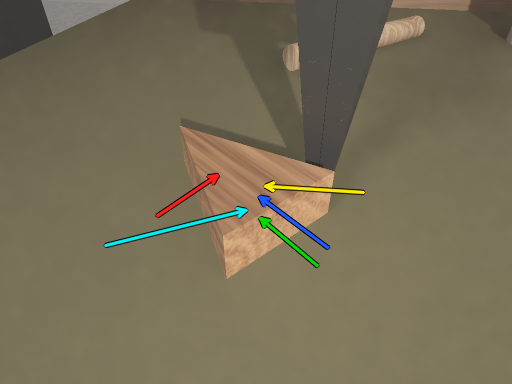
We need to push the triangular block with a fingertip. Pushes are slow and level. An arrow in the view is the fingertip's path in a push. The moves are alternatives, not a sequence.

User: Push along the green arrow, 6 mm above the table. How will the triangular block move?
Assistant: It slides along with almost no turn.

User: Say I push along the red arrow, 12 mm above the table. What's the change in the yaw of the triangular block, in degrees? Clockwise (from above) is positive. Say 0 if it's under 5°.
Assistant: 27
